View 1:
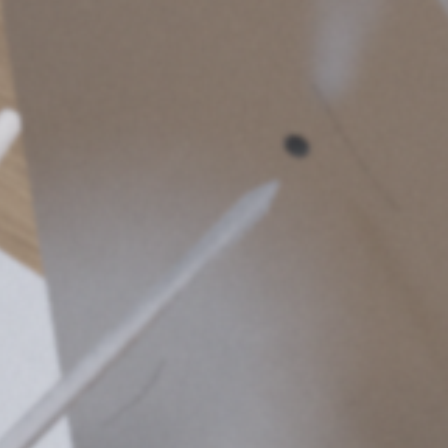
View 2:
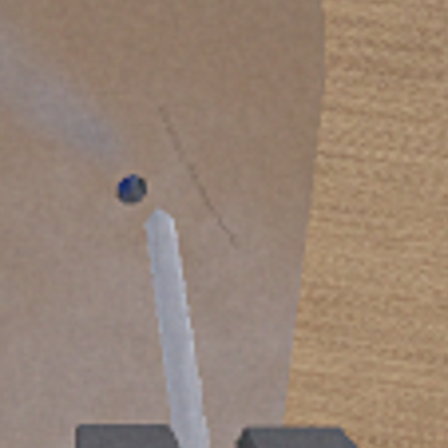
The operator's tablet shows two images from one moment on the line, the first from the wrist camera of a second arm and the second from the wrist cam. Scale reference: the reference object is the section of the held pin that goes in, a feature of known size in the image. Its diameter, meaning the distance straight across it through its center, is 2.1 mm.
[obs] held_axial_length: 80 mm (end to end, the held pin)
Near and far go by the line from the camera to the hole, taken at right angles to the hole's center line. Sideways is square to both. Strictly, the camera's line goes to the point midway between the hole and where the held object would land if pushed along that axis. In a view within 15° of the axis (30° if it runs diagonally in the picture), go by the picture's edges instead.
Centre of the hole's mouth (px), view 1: (296, 146)
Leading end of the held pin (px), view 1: (277, 181)
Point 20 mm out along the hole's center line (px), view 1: (207, 294)
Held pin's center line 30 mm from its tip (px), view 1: (52, 407)
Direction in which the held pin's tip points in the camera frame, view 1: [0.47, -0.55, 0.68]
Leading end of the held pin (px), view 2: (157, 210)
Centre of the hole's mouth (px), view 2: (131, 189)
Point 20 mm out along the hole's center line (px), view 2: (203, 292)
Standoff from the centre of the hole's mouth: 5.8 mm
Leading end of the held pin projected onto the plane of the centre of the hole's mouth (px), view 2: (138, 182)
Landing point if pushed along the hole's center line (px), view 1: (301, 141)
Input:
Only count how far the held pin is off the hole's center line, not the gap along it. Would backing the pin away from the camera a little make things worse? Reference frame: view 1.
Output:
No
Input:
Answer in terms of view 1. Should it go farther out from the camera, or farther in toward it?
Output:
Farther out from the camera, 0.7 mm.
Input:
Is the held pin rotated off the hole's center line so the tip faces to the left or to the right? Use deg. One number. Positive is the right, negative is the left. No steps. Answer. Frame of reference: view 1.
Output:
11
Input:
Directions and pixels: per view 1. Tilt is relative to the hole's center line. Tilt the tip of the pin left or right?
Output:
Left
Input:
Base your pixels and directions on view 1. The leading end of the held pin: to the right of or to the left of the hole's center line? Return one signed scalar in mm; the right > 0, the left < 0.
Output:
0.1
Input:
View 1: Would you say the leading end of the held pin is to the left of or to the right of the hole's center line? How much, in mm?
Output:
Right, 0.1 mm
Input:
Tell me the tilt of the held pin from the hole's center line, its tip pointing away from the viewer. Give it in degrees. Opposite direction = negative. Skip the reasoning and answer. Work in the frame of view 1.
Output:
-5
